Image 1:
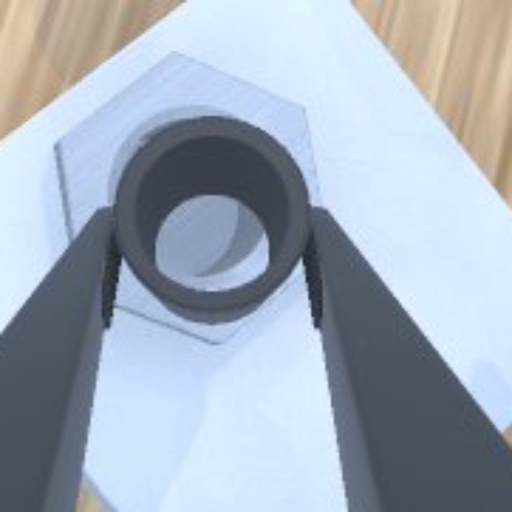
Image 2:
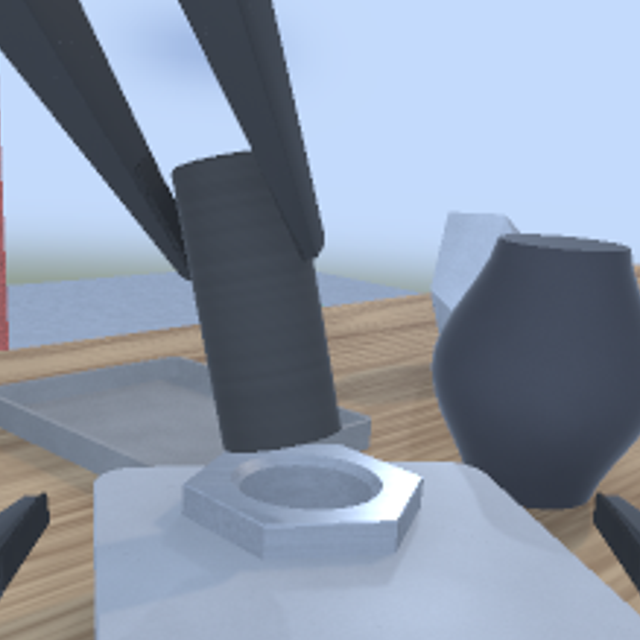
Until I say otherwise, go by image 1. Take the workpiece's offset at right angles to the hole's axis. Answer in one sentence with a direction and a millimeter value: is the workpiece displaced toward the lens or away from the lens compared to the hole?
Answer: It is displaced 4.4 mm toward the lens.
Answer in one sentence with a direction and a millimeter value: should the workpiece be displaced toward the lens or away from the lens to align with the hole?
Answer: It should be displaced 4.4 mm away from the lens.
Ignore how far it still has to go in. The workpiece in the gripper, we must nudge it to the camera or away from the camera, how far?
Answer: Away from the camera, 4.4 mm.
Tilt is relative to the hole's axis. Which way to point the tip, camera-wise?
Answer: Toward the camera.
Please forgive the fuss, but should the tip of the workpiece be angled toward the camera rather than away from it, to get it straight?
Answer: Yes
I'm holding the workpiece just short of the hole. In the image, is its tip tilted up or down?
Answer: Down
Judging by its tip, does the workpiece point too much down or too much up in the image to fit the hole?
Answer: down
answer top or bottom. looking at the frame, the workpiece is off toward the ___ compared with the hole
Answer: bottom
